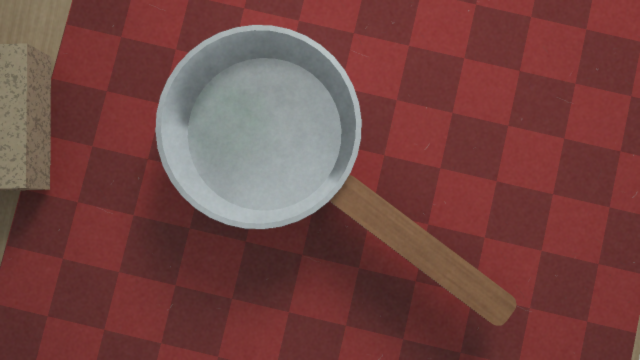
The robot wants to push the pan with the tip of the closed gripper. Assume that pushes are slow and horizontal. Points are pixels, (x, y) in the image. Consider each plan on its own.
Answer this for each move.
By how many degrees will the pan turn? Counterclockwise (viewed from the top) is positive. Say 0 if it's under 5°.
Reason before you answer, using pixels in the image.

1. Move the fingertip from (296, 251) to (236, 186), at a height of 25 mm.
Center of mass: (277, 142)
Looking along the push, its line passes 40 mm left of the center of mass.
Pushing on the left turns it clockwise.
Answer: -28

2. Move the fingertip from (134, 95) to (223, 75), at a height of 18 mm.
Center of mass: (277, 142)
Looking along the push, its line passes 53 mm left of the center of mass.
Pushing on the left turns it clockwise.
Answer: -23

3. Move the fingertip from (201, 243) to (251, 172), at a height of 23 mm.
Center of mass: (277, 142)
Looking along the push, its line passes 1 mm left of the center of mass.
That leaves almost no lever to turn it.
Answer: 0
